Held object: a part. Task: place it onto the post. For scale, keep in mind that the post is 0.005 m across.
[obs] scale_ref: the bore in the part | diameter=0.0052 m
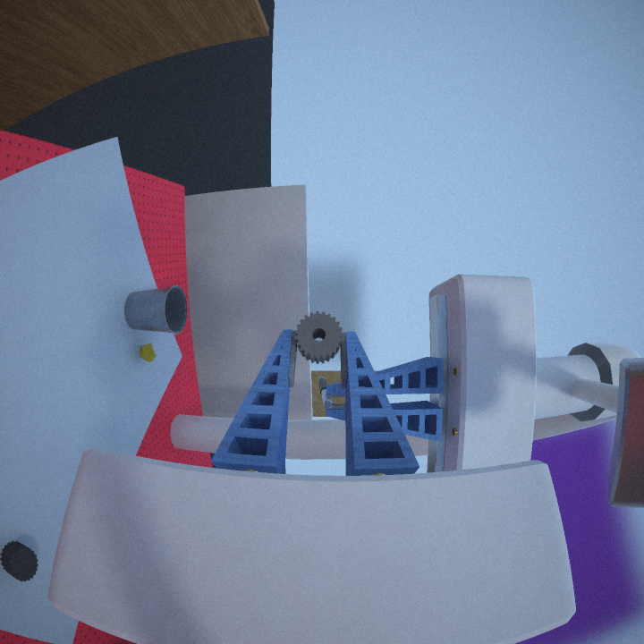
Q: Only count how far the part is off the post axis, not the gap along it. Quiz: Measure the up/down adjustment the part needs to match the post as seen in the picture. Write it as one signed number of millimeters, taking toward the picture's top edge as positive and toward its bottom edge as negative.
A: -34 mm
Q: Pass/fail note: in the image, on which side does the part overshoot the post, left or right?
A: Left
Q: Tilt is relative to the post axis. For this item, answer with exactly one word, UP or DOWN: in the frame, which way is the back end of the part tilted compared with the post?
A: UP
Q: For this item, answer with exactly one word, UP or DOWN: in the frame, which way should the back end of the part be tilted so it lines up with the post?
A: DOWN
